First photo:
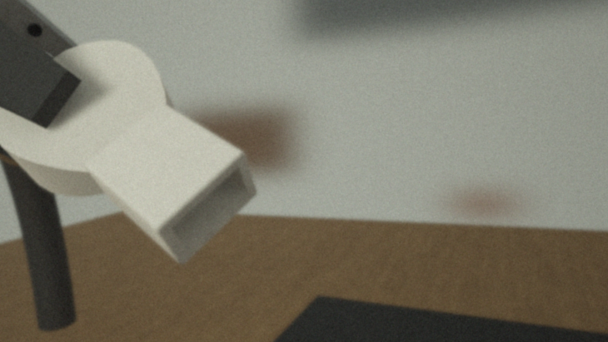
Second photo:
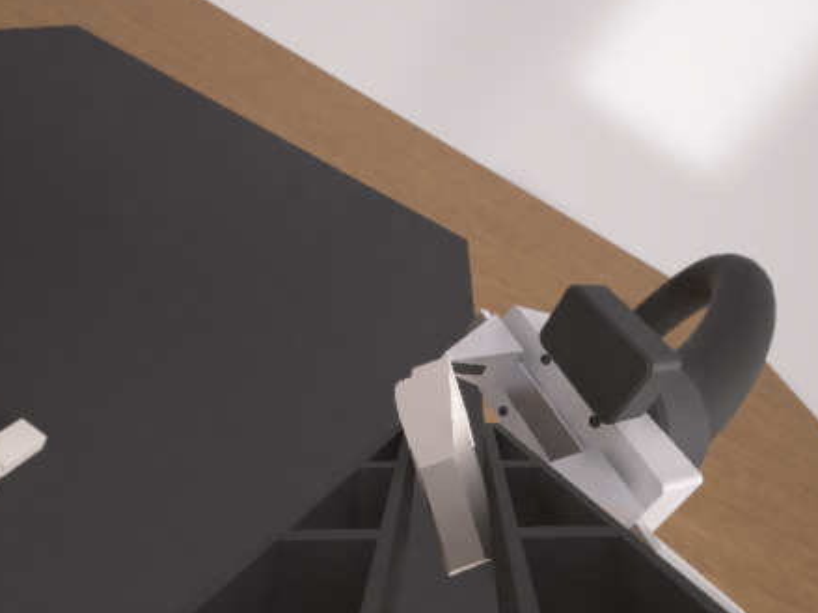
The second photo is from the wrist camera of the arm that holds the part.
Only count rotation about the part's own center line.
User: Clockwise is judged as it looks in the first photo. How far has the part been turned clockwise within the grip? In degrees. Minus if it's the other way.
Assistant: 18
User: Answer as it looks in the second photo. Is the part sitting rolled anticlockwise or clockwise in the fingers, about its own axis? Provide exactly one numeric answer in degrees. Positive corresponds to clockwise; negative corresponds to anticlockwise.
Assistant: -18
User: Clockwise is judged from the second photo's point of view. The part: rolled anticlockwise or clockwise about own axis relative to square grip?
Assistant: anticlockwise
